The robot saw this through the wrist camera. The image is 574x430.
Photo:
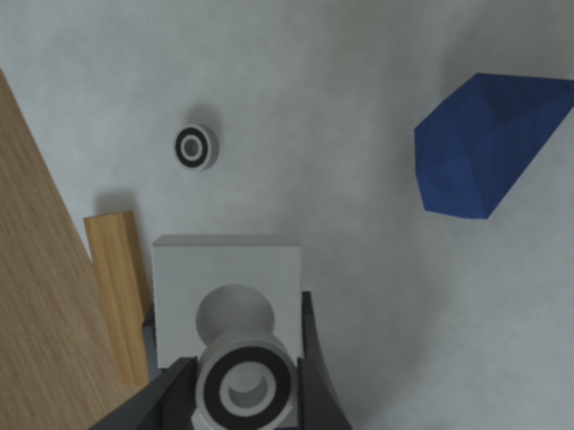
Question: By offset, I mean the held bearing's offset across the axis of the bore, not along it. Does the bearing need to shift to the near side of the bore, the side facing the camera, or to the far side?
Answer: near
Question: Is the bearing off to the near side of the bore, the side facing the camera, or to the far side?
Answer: far
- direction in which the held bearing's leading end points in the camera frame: [-0.22, -0.07, 0.97]
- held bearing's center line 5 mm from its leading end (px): (246, 382)
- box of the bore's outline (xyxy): [195, 284, 274, 357]
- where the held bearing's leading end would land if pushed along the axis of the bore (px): (250, 326)
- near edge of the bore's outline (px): (241, 284)
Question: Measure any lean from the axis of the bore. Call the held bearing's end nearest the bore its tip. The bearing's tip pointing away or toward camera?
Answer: away
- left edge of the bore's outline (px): (196, 315)
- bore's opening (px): (235, 321)
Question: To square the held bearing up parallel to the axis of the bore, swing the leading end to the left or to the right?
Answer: right
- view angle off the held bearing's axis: 27 degrees
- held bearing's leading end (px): (244, 374)
